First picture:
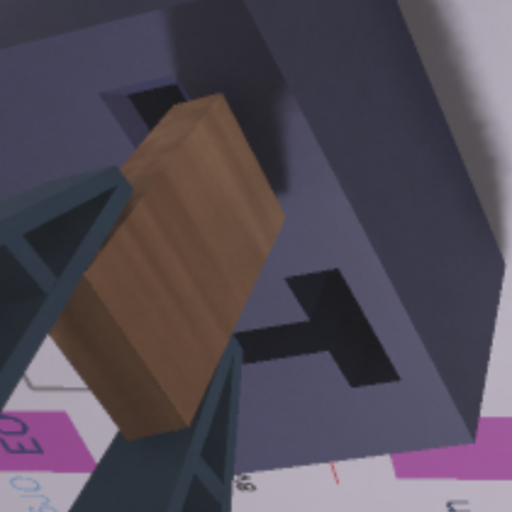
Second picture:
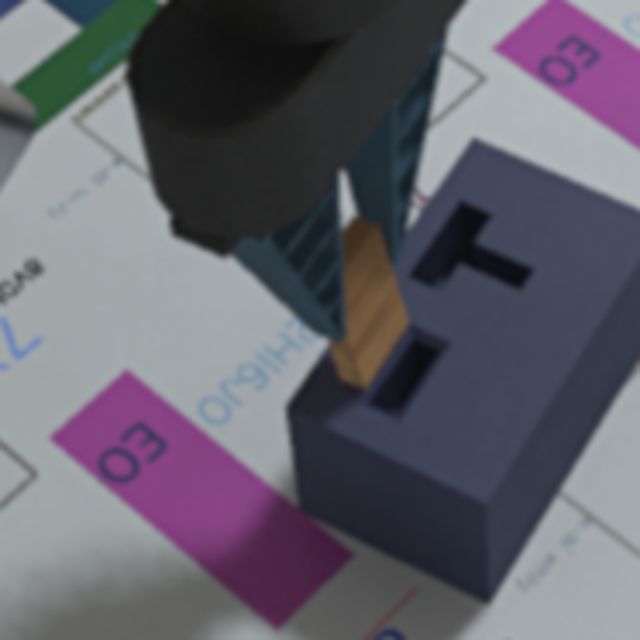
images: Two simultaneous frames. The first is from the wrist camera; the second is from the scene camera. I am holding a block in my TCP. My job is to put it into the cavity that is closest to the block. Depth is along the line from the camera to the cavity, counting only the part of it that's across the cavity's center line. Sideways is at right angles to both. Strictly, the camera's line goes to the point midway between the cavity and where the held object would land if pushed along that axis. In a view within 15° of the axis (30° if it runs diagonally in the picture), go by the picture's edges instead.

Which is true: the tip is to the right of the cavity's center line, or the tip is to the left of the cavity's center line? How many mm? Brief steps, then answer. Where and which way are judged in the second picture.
Tip at (375, 350), cavity at (404, 372)
Gap along the axis ≈ 2.5 mm
Pushed straight in, it lands at (375, 356)
Its miss has a component of 27.1 px left
Scale that way ≈ 4.35 px/mm
Offset = 27.1 / 4.35 = 6.2 mm
=> left, 6.2 mm

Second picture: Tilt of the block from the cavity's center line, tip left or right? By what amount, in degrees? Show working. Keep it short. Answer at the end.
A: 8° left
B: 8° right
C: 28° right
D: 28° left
Tip at (375, 350)
30 mm back along its center line: (350, 277)
If it were straight, that would be at (368, 275)
The difference has a component of 18.4 px left
At about 4.52 px/mm, that's 18.4 / 4.52 = 4.1 mm
Its back end leans asin(4.1 / 30) = 8° that way, so its tip points right
=> B

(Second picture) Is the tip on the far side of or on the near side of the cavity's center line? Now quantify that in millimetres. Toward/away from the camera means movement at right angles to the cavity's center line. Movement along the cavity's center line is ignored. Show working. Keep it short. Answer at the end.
The second picture: tip at (375, 350), cavity at (404, 372)
The first picture: tip at (232, 163), cavity at (184, 159)
Let g be the gap along the axis, d the offset away from the second picture's camera, and s the offset to the right in the second picture
s ≈ -6.2 mm
In the second picture it looks 5.6 mm out along the axis: 0.54 g + 0.84 d + 0.01 s = 5.6
In the first picture it looks -2.8 mm out along the axis: 0.68 g + 0.73 s = -2.8
Solving: g = 2.5 mm, d = 5.1 mm
=> far side, 5.1 mm
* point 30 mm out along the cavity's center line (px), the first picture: (71, 313)
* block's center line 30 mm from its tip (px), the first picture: (145, 302)
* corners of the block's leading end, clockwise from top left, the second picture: (384, 312), (409, 321), (365, 388), (341, 378)
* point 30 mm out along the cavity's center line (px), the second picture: (398, 299)
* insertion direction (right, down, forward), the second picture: [0.02, 0.64, 0.77]
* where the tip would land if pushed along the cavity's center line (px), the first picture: (238, 152)
